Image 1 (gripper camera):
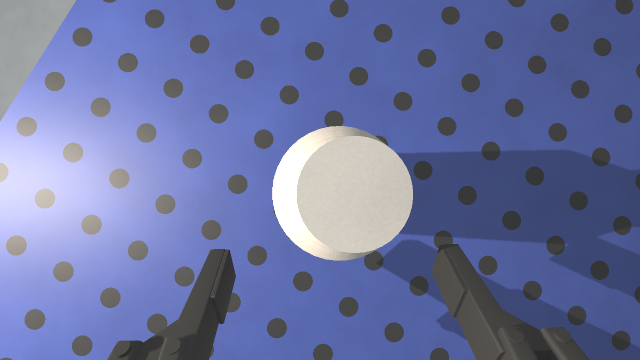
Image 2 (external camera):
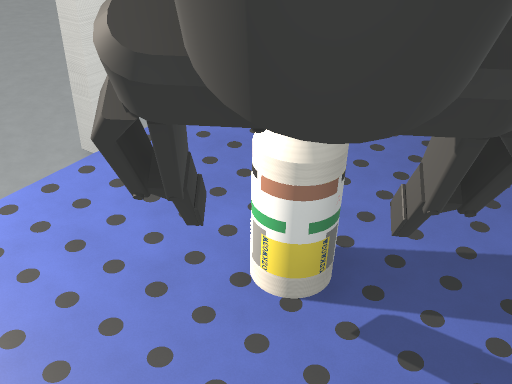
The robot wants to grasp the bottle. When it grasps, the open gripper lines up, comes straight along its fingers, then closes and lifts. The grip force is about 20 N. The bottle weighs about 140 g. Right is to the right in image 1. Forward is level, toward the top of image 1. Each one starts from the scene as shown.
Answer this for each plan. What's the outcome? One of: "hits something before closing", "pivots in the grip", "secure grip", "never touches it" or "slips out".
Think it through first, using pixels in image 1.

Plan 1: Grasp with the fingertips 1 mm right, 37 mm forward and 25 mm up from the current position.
Open fingertips: (219, 177) and (464, 174)
Their height above the table: 87 mm
Way in: clear.
The fingers overlap it by 42 mm from their tips.
Width at the pads: 48 mm
Once gripped, the pads press on it head-on.
Weight: about 140 g
Center of mass: (333, 192)
The pads can hold that.
Answer: secure grip

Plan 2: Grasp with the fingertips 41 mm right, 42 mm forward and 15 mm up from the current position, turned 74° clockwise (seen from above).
Open fingertips: (404, 59) and (471, 273)
Their height above the table: 77 mm
Way in: clear.
The fingers overlap it by 64 mm from their tips.
Width at the pads: 24 mm
Once gripped, the pads press on it head-on.
Weight: about 140 g
Center of mass: (333, 192)
The pads can hold that.
Answer: secure grip
